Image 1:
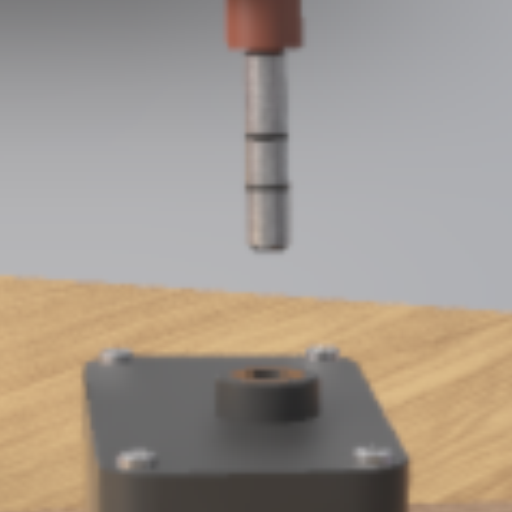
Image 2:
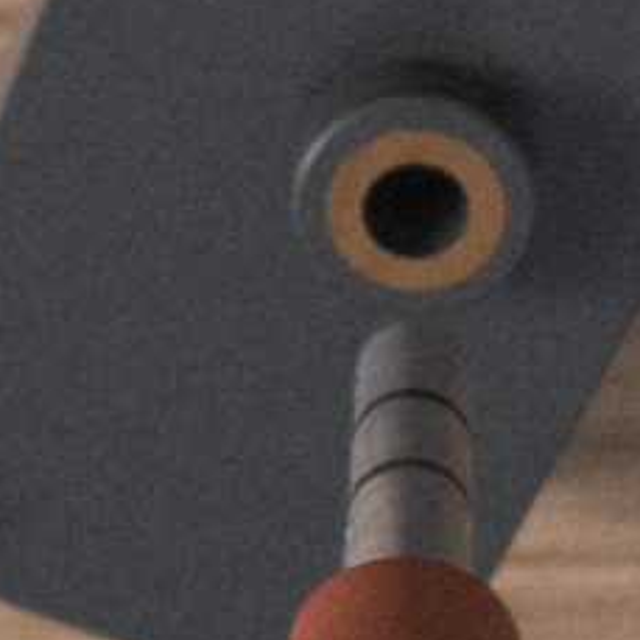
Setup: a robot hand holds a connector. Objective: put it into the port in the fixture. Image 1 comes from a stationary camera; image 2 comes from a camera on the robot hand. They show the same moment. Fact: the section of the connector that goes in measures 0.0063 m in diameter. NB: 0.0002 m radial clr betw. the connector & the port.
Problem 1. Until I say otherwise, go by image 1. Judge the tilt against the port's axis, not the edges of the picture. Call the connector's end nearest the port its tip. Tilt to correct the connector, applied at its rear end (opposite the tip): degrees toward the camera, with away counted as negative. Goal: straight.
2°
